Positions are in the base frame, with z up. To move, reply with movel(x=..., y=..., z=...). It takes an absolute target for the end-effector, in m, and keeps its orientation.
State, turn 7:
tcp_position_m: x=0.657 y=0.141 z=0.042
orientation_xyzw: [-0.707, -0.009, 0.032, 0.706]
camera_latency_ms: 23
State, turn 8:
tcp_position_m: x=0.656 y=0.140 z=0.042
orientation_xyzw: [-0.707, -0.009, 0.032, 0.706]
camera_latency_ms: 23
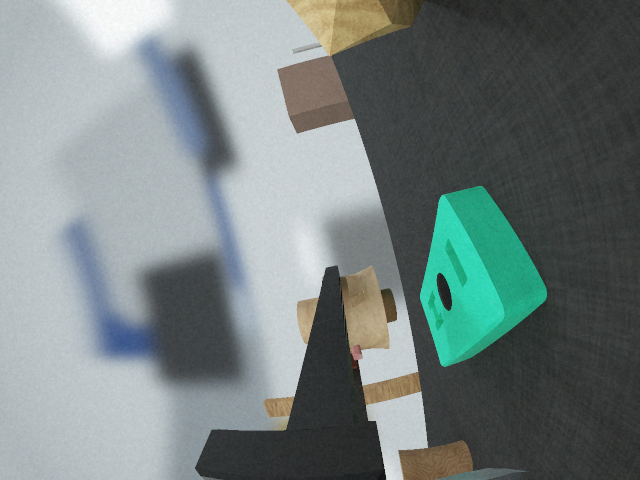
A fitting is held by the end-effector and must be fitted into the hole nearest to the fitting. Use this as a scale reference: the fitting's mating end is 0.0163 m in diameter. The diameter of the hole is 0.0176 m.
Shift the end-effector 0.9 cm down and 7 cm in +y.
movel(x=0.656, y=0.210, z=0.033)
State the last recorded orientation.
[-0.707, -0.009, 0.032, 0.706]
